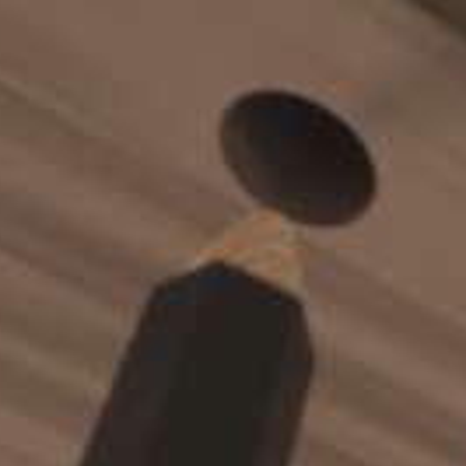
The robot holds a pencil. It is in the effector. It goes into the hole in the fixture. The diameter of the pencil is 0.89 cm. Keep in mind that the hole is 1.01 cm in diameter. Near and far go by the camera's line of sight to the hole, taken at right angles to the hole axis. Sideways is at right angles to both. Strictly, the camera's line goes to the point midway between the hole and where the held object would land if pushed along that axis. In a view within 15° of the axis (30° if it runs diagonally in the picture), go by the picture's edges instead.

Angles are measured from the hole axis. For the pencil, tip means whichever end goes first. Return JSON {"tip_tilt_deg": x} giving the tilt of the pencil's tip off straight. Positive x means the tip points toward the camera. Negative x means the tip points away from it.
{"tip_tilt_deg": -4.1}
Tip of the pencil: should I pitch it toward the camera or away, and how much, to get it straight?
Toward, 4.1°
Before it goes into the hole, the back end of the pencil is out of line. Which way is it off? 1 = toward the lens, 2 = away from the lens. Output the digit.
1
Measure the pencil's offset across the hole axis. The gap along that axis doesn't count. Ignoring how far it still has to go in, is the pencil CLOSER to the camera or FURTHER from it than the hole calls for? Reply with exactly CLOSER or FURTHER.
CLOSER
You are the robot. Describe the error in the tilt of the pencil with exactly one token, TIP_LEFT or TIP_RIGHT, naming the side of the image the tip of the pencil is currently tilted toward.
TIP_LEFT
